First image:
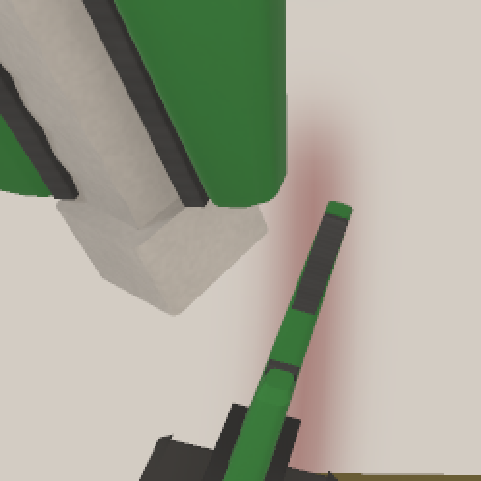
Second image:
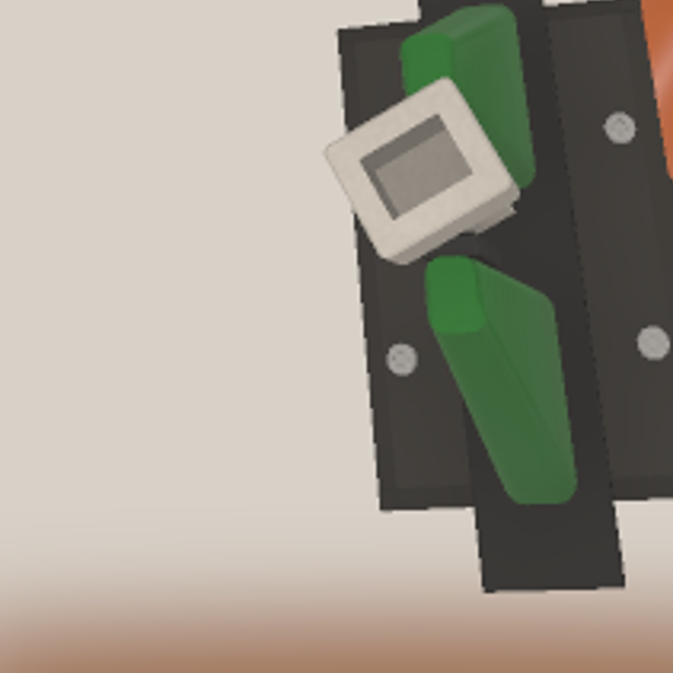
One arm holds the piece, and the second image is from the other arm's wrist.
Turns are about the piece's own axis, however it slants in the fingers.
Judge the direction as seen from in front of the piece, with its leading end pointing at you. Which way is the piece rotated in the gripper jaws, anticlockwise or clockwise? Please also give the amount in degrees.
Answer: Anticlockwise, 25°

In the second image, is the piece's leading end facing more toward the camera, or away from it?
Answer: Toward

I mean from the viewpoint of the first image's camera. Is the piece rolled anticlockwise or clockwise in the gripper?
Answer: Clockwise
